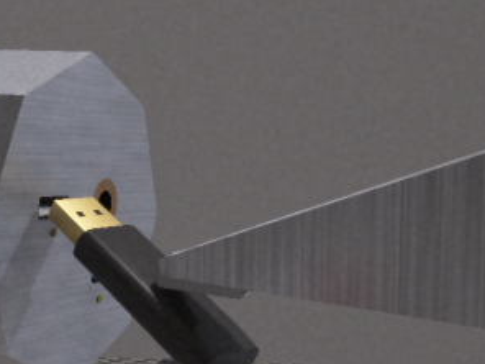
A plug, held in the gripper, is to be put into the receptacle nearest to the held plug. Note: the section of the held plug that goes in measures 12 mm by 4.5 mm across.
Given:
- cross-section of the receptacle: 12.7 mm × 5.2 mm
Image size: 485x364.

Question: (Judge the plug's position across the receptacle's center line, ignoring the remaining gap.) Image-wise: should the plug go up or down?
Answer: Down

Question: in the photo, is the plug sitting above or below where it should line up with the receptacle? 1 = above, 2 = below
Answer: 1

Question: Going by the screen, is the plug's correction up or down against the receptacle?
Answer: The correction is down on the screen.

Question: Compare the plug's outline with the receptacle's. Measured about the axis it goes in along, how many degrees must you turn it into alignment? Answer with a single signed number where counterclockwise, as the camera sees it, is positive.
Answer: -7 degrees

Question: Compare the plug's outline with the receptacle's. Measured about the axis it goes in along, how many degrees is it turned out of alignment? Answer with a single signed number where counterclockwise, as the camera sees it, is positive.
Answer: +7 degrees

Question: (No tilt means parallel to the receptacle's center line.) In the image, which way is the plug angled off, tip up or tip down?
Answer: Tip up

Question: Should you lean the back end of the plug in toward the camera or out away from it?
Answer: away

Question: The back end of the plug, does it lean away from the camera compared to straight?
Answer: No
